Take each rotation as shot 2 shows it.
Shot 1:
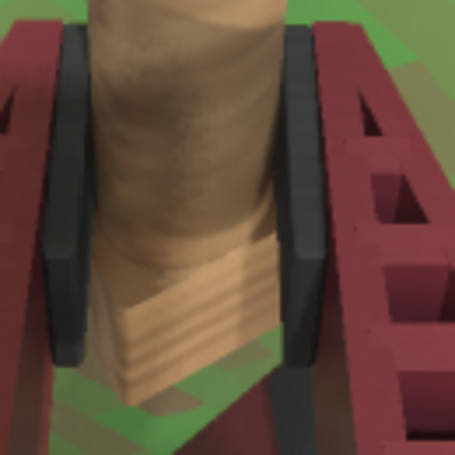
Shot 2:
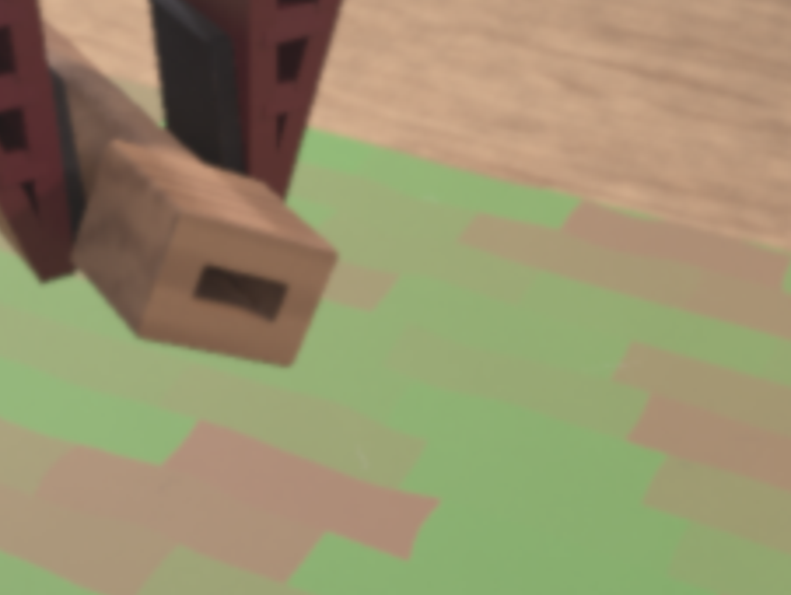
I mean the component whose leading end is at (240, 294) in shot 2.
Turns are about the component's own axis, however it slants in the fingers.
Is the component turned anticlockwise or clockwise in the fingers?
Clockwise
